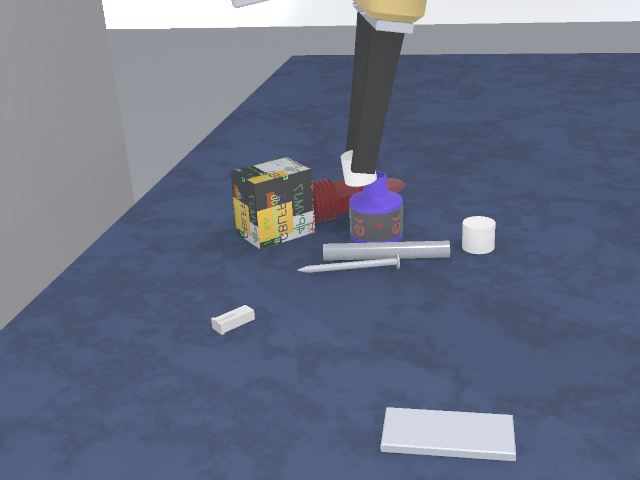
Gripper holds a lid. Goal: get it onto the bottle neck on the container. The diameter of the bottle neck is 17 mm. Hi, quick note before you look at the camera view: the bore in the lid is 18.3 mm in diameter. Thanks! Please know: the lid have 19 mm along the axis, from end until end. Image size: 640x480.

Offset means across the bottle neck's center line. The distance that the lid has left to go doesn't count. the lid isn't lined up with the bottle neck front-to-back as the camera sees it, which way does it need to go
back, away from the camera

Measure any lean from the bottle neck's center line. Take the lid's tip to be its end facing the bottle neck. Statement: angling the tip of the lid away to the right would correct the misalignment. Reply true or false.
false

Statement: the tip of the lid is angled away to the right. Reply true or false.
true

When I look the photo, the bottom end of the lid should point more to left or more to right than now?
left

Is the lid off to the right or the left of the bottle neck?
It's off to the left.

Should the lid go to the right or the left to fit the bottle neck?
It should go to the right.

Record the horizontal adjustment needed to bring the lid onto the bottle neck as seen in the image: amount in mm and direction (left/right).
10.2 mm right
